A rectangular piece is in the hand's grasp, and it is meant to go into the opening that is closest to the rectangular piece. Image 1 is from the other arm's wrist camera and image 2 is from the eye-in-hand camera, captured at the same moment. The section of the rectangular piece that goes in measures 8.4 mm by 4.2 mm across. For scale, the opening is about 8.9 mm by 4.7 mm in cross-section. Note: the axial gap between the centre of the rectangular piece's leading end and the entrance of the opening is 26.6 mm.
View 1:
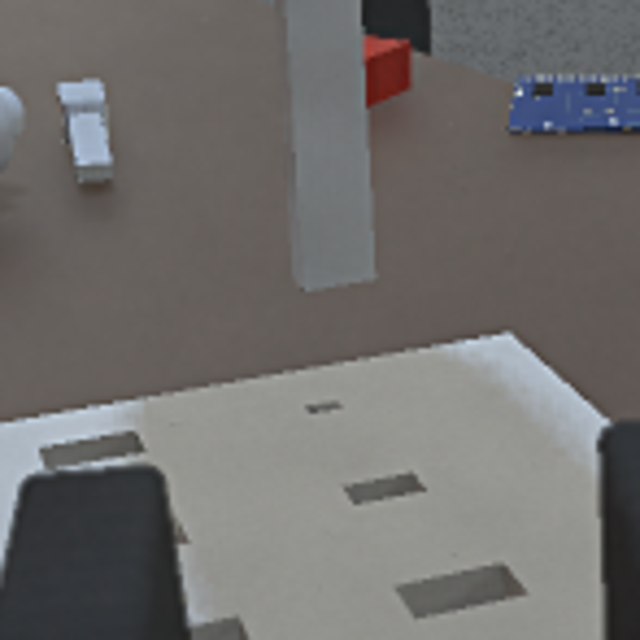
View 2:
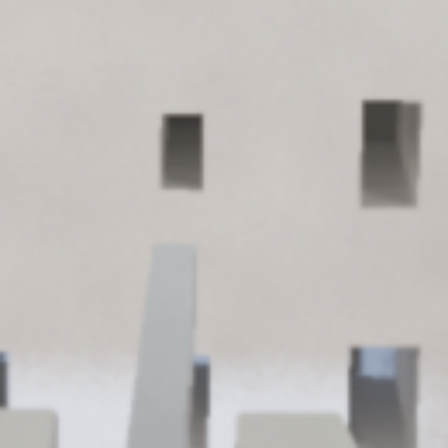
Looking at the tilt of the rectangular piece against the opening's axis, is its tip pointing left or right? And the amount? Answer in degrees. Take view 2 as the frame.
right, 1°

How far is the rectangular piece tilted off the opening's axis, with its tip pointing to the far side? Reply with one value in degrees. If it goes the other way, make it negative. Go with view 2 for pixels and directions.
0

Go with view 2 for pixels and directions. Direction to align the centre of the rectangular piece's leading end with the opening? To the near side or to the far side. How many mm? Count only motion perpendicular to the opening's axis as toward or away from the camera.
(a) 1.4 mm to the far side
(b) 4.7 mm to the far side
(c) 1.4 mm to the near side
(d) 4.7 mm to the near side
d

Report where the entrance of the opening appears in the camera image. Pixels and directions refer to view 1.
(384, 488)

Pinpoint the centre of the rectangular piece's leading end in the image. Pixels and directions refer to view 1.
(334, 279)

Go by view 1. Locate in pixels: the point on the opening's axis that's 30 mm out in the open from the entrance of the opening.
(372, 244)

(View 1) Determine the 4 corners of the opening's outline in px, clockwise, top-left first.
(341, 486), (412, 472), (427, 490), (354, 505)

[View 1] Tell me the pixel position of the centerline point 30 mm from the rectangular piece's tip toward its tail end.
(318, 15)

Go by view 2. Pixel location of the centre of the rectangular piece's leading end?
(174, 284)

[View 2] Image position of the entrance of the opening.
(182, 152)

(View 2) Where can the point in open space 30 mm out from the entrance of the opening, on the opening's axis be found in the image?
(174, 251)

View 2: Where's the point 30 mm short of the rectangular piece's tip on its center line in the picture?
(160, 433)

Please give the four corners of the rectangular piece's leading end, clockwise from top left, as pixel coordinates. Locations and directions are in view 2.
(152, 243), (196, 244), (195, 325), (152, 324)

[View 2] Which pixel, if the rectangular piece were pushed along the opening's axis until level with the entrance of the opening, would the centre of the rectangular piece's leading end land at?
(180, 192)

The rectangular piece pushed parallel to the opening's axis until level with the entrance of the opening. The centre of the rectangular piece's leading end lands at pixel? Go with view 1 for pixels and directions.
(345, 495)
